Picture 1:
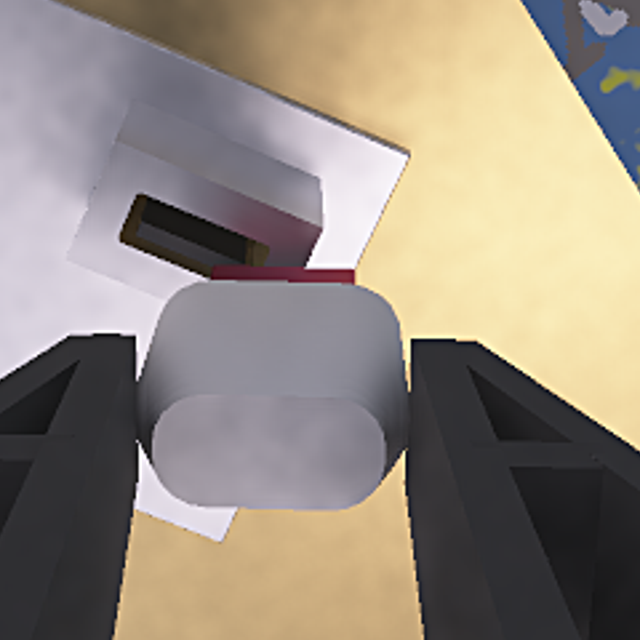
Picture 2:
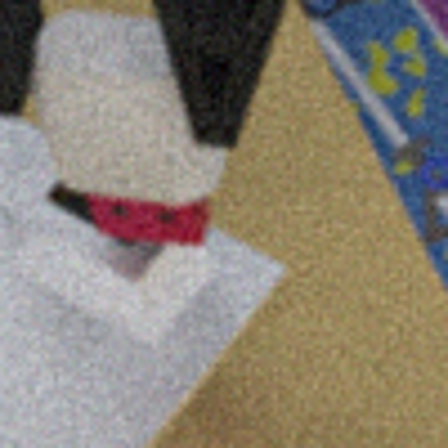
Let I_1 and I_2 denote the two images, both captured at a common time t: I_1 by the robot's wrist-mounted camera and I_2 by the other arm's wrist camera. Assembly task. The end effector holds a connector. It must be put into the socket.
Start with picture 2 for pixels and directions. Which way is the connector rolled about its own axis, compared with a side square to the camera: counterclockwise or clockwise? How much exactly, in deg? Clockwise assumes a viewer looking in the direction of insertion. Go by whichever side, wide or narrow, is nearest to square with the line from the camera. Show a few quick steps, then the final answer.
Across its tip, its midline runs from [103, 220] to [207, 233]
Square to the camera, that would run from [102, 239] to [208, 213]
So it's rolled about 26° clockwise
So: clockwise, 26 deg

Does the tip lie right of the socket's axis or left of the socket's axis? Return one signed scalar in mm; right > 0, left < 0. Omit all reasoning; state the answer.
5.5

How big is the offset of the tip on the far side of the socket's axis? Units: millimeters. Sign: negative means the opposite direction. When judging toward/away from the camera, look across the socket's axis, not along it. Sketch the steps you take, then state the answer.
Picture 2: tip at [155, 226], socket at [99, 207]
Picture 1: tip at [283, 291], socket at [194, 244]
Let g be the gap along the axis, d the offset away from picture 2's camera, and s the offset to the right in picture 2
s ≈ 5.5 mm
In picture 2 it looks -3.7 mm out along the axis: 0.55 g + 0.84 d - 0.01 s = -3.7
In picture 1 it looks 2.5 mm out along the axis: 0.34 g - 0.75 d - 0.57 s = 2.5
Solving: g = 2.9 mm, d = -6.2 mm
So: -6.2

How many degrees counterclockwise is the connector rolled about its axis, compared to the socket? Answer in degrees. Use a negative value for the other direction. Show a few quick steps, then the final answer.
Across its tip, its midline runs from [103, 220] to [207, 233]
Matched to the socket, that would run from [112, 203] to [198, 249]
So it's rolled about 23° counterclockwise
So: 23

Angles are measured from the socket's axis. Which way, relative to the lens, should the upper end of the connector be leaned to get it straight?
Toward the lens

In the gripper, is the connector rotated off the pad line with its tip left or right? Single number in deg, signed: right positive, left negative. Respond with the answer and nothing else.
2
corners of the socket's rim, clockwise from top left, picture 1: [137, 191], [272, 247], [249, 295], [116, 240]
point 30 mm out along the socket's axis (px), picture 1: [166, 393]
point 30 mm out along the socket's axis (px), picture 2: [56, 56]
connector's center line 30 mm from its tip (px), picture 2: [114, 61]
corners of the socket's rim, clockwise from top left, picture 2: [69, 167], [156, 216], [129, 248], [42, 198]
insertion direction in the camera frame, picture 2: [0.00, 0.54, 0.84]
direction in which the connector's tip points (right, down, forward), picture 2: [0.02, 0.58, 0.81]
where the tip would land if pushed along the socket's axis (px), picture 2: [159, 239]
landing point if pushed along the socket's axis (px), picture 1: [283, 279]
